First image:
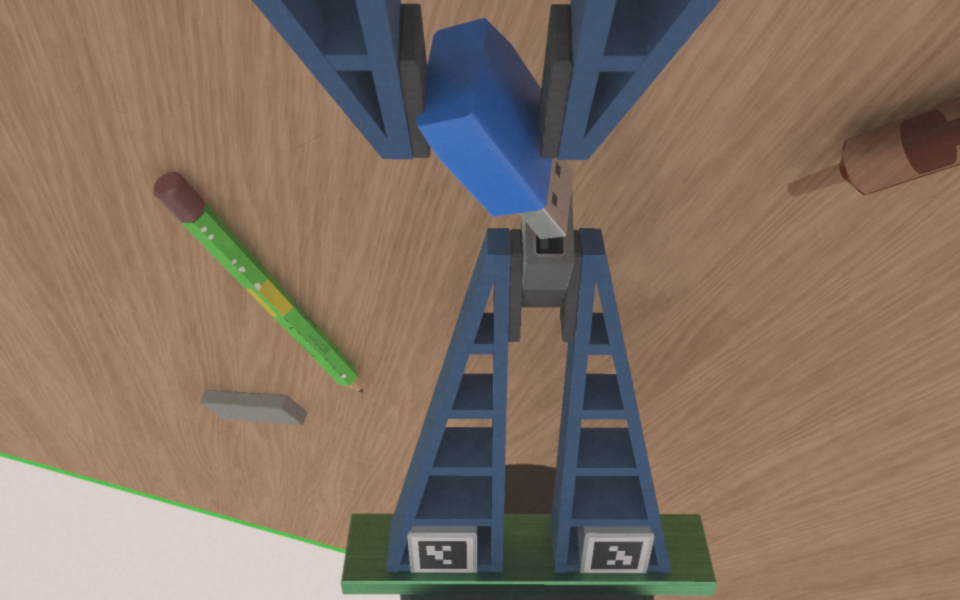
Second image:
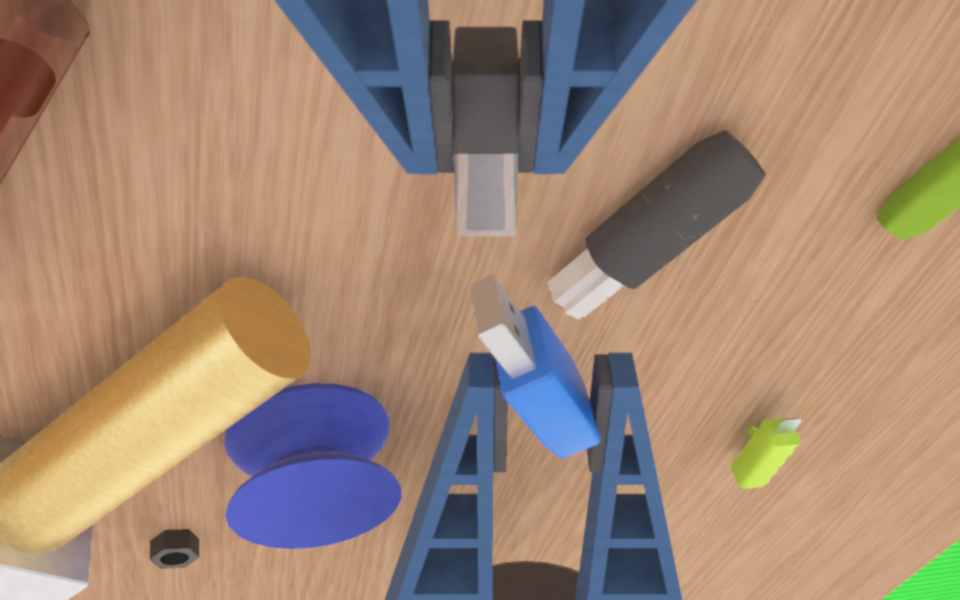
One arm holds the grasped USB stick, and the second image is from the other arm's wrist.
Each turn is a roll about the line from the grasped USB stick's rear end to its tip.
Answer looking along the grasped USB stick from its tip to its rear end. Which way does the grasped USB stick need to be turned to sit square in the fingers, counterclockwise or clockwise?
clockwise
